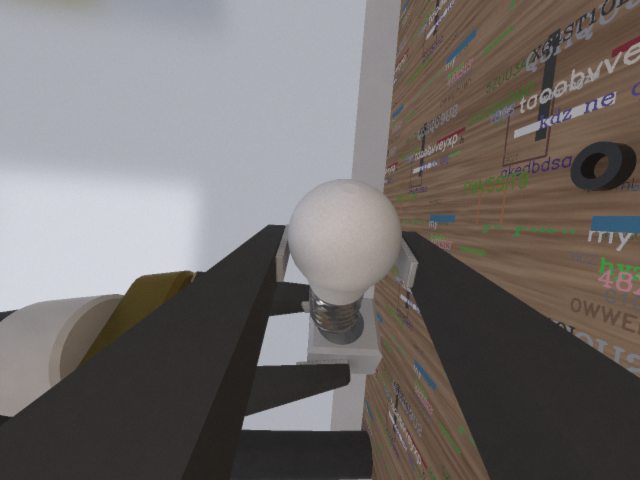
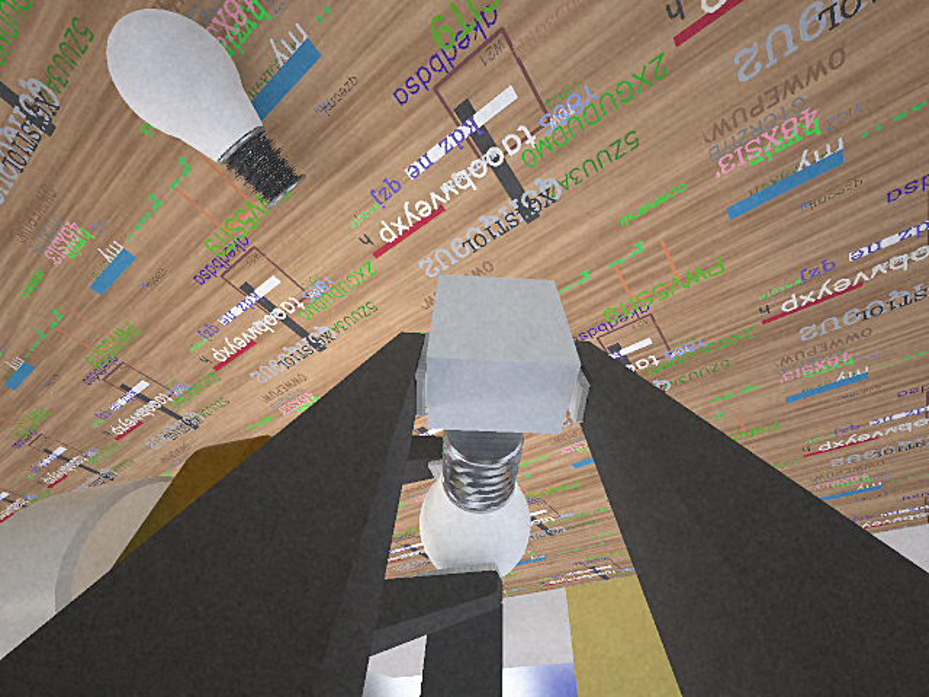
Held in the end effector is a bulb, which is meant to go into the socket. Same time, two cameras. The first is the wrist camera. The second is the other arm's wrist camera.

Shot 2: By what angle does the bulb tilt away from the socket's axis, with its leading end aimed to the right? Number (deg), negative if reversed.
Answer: -1

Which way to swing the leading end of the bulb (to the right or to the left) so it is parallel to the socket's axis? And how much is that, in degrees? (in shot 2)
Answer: right, 1 deg

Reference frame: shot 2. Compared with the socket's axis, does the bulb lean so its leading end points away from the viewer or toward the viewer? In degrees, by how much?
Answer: away, 1 deg

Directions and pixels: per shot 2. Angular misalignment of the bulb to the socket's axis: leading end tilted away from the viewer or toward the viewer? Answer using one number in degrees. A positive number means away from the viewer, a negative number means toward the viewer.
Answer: 1

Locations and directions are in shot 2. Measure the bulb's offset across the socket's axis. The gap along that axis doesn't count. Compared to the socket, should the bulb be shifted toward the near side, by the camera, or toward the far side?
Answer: Toward the far side, 5.1 mm.

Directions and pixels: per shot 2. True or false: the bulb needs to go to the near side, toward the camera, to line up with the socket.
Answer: False
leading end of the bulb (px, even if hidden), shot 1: x=333, y=311
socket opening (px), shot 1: x=340, y=321
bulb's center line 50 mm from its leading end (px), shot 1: x=343, y=242
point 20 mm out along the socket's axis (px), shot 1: x=345, y=301
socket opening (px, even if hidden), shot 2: x=490, y=391
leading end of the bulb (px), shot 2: x=483, y=429
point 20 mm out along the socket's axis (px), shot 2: x=485, y=433
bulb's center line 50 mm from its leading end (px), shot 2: x=475, y=515
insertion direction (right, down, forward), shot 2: [0.06, -0.78, -0.62]
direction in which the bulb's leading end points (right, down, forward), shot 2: [0.05, -0.80, -0.60]
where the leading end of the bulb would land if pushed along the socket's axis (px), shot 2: x=486, y=403
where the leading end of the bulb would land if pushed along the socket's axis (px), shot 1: x=331, y=322
